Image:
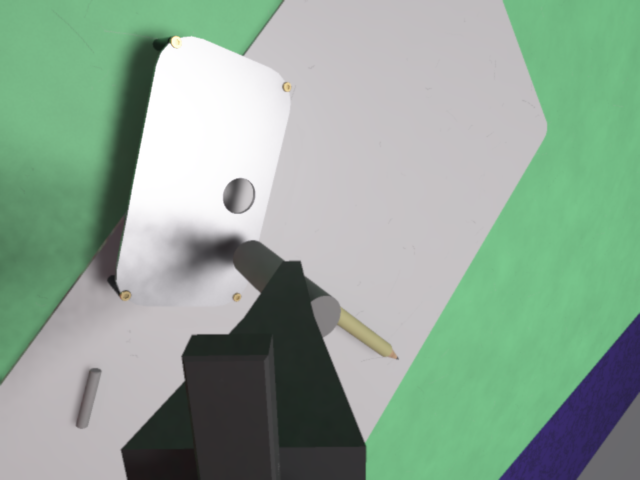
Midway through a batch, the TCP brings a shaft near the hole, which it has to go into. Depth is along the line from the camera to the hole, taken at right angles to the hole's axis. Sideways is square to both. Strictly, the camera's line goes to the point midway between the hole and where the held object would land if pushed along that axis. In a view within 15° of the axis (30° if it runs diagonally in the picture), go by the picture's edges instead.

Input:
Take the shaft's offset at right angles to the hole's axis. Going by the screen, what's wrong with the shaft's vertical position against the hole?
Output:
It's low

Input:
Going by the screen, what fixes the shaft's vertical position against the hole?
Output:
Bring it higher

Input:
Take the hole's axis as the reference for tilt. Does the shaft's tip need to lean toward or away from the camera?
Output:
It needs to lean toward the camera.

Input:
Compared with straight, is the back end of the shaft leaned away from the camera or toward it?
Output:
Toward the camera

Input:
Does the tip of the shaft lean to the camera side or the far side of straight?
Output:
It leans to the far side, by 5°.

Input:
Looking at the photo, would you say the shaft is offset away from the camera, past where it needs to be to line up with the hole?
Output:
Yes

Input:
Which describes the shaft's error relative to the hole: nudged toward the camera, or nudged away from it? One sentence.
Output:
It's nudged away from the camera.

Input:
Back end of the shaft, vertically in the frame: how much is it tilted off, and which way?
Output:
5°, down

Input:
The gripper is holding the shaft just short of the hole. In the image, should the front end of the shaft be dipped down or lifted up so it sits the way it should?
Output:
down

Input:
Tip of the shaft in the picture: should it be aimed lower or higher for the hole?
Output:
lower
